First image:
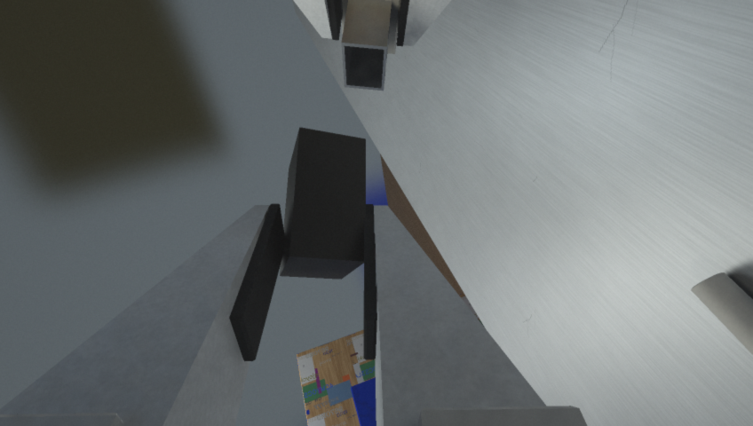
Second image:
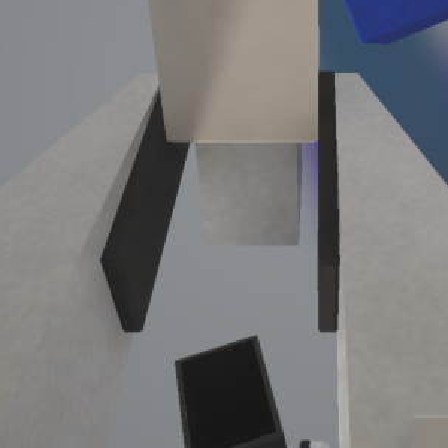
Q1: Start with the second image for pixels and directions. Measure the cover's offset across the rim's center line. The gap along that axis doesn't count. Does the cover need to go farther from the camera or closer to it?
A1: Farther from the camera, by 6 mm.
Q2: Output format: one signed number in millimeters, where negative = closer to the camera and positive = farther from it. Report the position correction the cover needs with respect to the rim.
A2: 6
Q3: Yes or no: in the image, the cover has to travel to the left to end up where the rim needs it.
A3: No
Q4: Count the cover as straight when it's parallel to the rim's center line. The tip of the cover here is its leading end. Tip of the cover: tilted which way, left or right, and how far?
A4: 5.7° to the left
